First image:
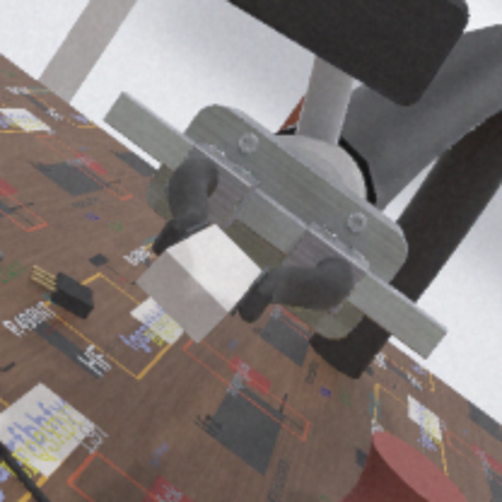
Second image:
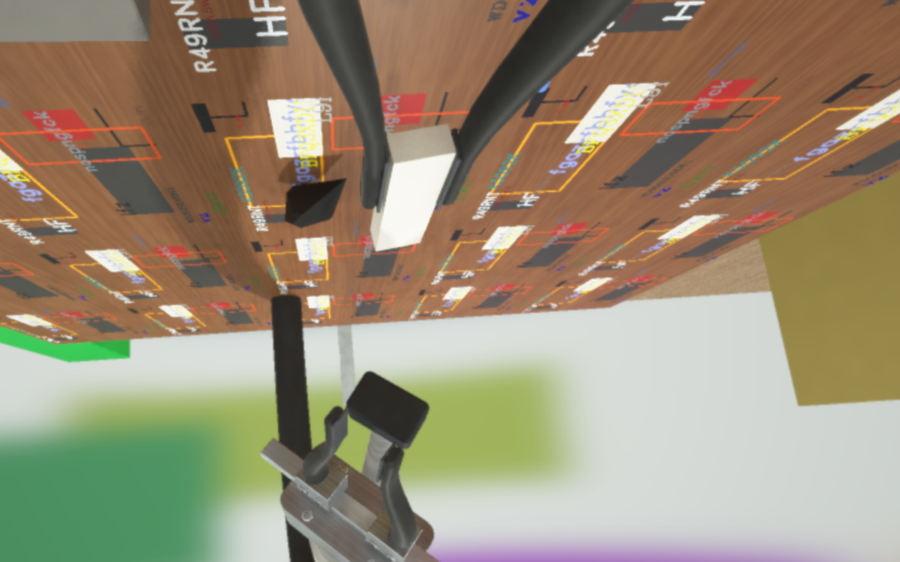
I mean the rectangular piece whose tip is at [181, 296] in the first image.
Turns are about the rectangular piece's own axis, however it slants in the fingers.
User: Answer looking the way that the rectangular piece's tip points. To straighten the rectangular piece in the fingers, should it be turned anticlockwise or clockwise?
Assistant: clockwise
